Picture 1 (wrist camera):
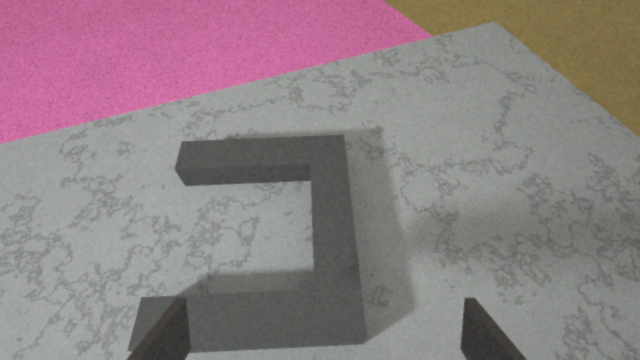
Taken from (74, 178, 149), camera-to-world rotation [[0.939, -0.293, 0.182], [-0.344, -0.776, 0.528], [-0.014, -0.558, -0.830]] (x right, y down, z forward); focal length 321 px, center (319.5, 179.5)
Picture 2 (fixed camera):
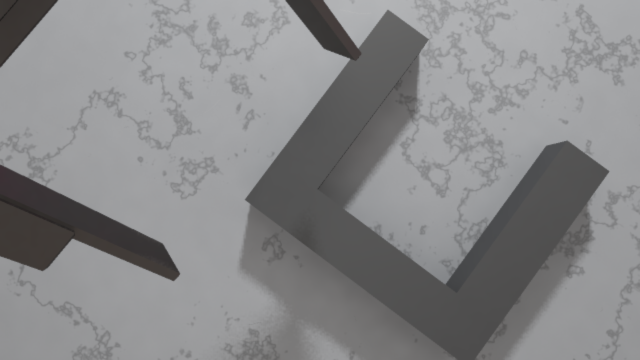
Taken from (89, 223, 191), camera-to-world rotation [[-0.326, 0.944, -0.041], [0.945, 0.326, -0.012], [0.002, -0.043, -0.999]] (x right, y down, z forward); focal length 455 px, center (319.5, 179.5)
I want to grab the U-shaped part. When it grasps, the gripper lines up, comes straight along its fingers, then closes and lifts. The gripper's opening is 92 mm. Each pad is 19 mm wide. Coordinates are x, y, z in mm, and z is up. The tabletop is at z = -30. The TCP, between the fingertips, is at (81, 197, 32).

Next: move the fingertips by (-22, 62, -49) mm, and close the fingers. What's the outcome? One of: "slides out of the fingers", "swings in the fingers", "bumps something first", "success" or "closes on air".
bumps something first

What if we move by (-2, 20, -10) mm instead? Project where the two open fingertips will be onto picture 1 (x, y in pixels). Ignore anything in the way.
(188, 278) and (420, 277)

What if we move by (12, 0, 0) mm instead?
(223, 309) and (490, 309)

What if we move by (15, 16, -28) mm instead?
(241, 285) and (447, 284)
